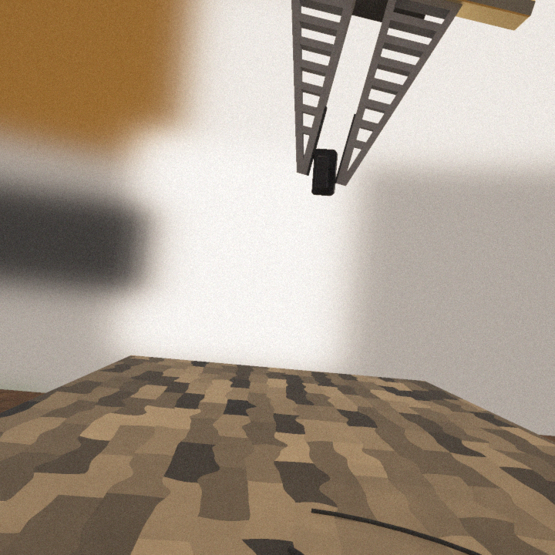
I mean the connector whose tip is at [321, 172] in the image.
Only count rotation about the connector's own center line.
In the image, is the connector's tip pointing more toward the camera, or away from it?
Toward

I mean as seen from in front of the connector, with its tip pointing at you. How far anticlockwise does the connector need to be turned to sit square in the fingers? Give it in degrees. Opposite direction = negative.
-12
